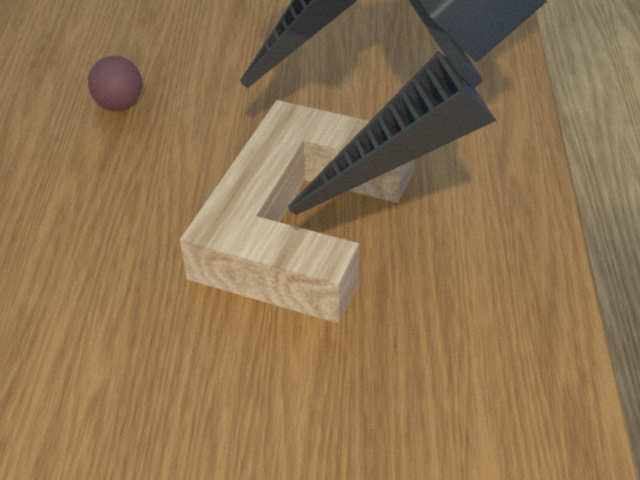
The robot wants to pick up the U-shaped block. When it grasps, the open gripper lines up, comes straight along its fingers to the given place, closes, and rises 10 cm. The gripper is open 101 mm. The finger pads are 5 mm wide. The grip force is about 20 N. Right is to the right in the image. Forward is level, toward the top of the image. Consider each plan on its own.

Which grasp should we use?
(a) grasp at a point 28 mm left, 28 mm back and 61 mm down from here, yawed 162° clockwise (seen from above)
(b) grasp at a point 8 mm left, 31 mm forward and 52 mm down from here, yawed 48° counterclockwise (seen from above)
(b)

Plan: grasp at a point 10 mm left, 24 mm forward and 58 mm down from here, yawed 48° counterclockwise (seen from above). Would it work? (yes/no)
yes

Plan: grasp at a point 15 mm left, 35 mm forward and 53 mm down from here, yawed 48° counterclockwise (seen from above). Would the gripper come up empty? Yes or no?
No

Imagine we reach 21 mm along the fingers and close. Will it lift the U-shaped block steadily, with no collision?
No.

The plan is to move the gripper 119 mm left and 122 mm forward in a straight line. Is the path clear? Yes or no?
Yes

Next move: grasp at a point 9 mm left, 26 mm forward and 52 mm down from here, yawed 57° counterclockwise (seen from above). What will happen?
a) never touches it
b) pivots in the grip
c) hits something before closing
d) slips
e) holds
e

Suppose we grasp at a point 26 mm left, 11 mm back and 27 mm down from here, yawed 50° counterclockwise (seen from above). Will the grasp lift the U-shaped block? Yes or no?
No
